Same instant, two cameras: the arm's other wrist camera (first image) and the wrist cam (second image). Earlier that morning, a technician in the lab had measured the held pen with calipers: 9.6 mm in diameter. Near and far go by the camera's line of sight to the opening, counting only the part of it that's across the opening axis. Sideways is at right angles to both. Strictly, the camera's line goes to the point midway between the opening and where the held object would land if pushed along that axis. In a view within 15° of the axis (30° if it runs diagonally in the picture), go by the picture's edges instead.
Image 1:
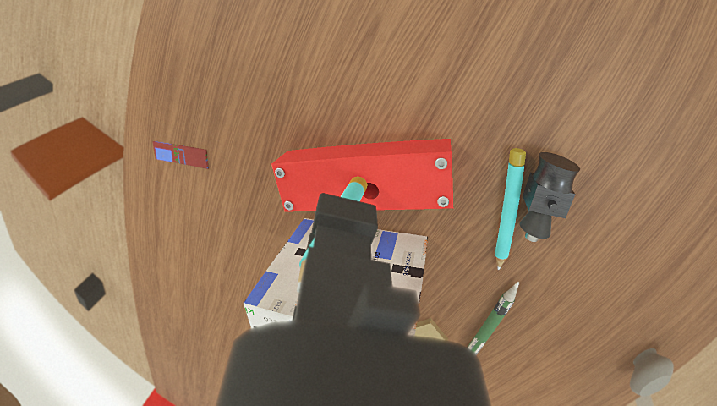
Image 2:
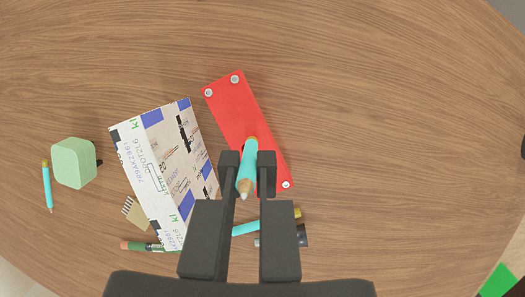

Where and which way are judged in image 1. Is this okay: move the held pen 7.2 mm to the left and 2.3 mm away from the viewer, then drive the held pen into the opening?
No. That move goes the wrong way. Shift the held pen 7.2 mm to the right and 2.3 mm away from the viewer. Then slide it straight in.
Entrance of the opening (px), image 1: x=369, y=191
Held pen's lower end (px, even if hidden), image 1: x=359, y=183
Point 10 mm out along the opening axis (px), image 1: x=365, y=199
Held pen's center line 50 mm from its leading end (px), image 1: x=331, y=233
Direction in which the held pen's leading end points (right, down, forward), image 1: [0.24, -0.46, 0.85]
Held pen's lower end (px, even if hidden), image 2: x=251, y=141
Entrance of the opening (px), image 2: x=248, y=149
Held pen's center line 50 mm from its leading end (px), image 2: x=248, y=166
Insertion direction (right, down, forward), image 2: [0.01, -0.31, 0.95]
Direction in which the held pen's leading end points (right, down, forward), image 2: [0.00, -0.31, 0.95]
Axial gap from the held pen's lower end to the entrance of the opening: 2.5 mm
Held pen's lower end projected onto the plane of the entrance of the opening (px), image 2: x=252, y=140
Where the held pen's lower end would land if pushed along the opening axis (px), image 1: x=360, y=181

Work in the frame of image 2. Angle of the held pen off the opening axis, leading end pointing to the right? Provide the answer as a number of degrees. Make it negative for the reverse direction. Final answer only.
0
